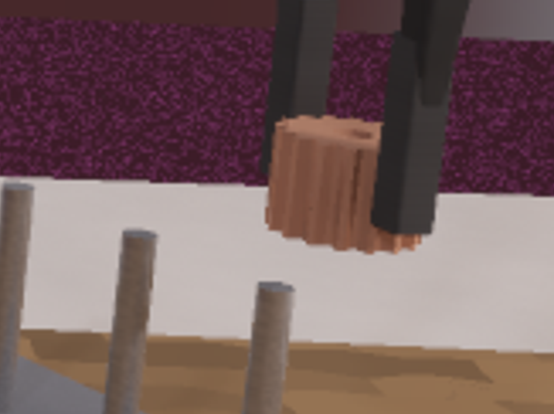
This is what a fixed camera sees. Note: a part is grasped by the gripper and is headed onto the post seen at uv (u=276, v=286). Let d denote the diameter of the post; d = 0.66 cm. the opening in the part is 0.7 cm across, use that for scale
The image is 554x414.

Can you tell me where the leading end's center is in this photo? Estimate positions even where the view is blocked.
[341, 232]
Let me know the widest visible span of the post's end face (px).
39 px
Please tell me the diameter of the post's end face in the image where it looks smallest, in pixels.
10 px
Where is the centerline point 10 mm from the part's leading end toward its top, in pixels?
[348, 177]
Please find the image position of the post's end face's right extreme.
[295, 289]
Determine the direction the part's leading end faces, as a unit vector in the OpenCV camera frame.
[-0.08, 0.98, 0.16]
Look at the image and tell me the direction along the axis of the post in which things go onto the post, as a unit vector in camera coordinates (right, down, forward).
[-0.08, 0.98, 0.16]
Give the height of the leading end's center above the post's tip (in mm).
9.4 mm
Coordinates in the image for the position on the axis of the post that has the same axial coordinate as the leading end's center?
[282, 234]
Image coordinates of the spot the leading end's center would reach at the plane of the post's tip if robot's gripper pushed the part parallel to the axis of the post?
[335, 284]
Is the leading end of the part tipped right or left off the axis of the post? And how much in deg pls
0°
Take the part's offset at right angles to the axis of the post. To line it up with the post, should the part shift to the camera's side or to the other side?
the camera's side
